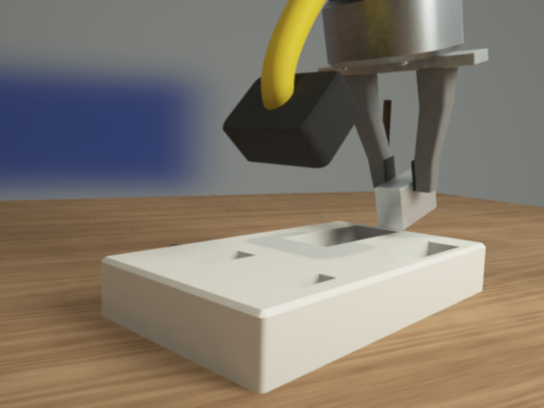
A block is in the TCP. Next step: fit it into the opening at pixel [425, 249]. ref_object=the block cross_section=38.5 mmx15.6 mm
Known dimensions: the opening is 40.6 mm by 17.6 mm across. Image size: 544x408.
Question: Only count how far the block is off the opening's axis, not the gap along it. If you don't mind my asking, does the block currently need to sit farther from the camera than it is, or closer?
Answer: closer
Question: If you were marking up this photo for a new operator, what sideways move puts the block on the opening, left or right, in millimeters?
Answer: Right, 9.6 mm
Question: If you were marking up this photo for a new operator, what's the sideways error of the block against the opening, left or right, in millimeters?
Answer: Left, 9.6 mm
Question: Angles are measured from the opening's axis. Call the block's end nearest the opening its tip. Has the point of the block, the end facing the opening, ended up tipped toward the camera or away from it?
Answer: Away from it
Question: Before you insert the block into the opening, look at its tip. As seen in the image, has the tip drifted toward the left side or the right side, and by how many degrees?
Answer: The right side, 7 degrees
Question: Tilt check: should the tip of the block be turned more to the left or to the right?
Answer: left
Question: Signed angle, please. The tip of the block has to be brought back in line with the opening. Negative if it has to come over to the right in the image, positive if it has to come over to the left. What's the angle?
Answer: 7°
